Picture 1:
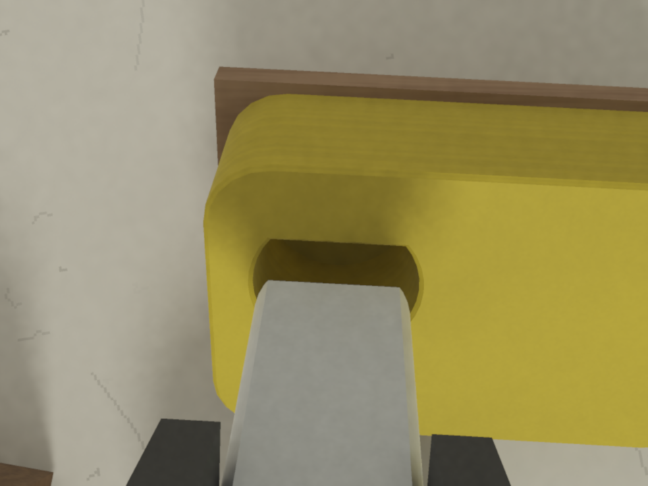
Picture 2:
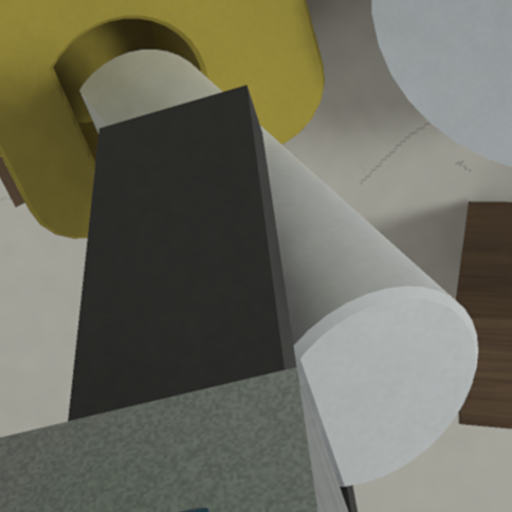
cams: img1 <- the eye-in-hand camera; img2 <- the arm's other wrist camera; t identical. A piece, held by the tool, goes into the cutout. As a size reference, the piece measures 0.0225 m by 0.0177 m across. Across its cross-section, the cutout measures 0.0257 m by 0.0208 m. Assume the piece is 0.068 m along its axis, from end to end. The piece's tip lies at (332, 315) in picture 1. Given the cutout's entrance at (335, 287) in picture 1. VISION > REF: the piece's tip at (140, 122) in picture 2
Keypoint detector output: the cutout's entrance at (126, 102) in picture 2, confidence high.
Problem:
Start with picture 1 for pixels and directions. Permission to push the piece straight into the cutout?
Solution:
Yes. It's lined up and straight, so slide it straight in.
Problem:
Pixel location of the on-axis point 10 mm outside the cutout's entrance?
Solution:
(333, 330)
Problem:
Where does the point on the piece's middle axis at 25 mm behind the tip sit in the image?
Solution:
(324, 450)
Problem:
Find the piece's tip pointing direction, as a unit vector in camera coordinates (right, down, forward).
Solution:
[0.04, -0.56, 0.83]
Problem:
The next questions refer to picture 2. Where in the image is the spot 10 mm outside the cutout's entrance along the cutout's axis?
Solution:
(147, 127)
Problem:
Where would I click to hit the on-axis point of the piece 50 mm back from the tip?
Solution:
(291, 297)
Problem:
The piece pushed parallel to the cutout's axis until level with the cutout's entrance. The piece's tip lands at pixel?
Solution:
(125, 105)
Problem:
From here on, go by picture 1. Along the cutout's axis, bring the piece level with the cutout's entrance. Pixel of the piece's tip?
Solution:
(333, 286)
